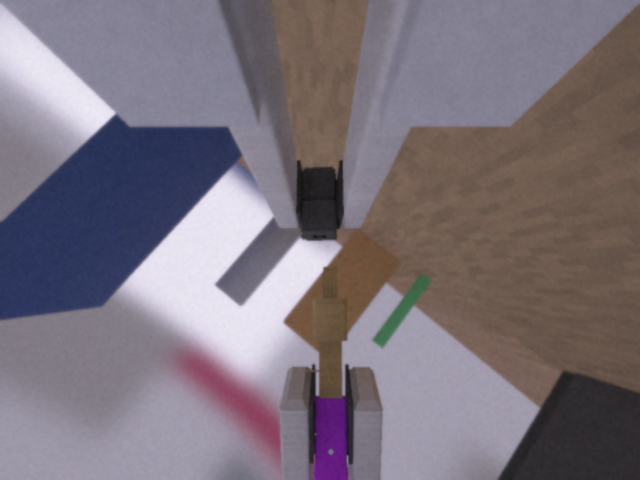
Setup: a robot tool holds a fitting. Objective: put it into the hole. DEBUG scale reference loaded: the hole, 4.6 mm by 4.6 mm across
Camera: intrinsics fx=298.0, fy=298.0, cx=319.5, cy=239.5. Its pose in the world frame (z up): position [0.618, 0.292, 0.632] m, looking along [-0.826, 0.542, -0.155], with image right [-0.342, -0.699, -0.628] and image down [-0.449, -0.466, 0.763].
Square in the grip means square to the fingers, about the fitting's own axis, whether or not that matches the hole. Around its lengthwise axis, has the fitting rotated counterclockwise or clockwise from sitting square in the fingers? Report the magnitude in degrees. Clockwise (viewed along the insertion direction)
Hard to tell from this view: probably between 8° clockwise and 27° counterclockwise. A closer look or another angle would help.

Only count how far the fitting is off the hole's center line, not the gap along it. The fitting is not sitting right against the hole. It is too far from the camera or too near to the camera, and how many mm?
Too near to the camera, by 3.6 mm.

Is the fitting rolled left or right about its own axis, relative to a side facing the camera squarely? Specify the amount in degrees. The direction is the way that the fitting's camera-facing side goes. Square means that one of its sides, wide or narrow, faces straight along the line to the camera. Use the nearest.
Unclear from this view: somewhere between 22° left and 13° right. I'd look again from closer, or from another side.

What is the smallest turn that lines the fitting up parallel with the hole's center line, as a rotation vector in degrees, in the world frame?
[0, 0, 0]

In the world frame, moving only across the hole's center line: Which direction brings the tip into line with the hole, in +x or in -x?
-x

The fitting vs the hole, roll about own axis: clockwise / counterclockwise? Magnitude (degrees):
Unclear from this view: somewhere between 26° clockwise and 8° counterclockwise. A closer look or another angle would help.

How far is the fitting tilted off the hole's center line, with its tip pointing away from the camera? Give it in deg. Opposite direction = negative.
0

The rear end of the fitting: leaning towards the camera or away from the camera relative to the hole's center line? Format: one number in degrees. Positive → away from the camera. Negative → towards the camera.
0

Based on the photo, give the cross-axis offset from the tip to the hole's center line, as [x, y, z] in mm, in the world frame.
[-2.3, 3.8, 2.2]
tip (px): (330, 267)
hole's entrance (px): (319, 236)
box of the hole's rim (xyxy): [312, 234, 327, 238]
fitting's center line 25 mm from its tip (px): (330, 351)
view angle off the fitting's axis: 80°
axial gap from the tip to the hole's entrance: 11.2 mm
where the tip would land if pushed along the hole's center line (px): (329, 233)
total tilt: 0°
